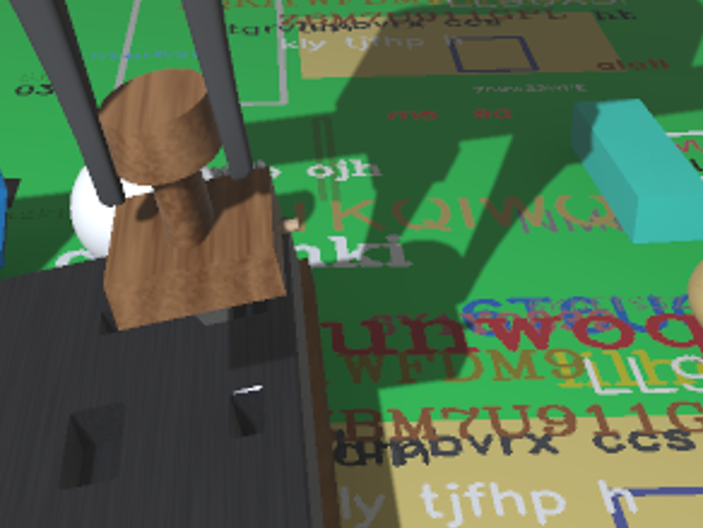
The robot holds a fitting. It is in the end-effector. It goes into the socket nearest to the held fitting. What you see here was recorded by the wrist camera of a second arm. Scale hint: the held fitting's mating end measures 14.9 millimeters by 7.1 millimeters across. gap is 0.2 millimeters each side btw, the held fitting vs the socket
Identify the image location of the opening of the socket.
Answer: (247, 411)

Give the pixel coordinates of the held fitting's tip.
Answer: (216, 309)

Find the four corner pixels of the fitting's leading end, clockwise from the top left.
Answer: (204, 297), (228, 293), (228, 320), (203, 325)

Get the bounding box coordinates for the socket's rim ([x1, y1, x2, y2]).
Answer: [230, 386, 265, 438]

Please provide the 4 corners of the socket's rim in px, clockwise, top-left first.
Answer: (230, 393), (264, 386), (265, 431), (230, 438)

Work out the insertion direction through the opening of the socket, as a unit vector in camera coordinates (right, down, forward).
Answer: [0.23, 0.85, 0.48]

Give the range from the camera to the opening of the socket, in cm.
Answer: 27.6 cm

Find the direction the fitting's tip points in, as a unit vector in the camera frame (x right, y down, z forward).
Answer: [0.22, 0.85, 0.48]

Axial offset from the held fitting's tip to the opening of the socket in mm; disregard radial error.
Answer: 25.8 mm

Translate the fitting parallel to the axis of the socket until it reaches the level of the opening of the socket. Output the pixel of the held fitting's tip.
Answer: (247, 411)

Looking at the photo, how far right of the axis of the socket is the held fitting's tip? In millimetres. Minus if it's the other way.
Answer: 0.0

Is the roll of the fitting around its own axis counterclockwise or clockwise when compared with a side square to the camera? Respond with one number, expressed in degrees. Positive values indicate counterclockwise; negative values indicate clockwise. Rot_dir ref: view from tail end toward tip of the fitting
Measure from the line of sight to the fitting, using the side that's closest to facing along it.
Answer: -9

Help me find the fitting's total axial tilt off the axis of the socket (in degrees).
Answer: 0°
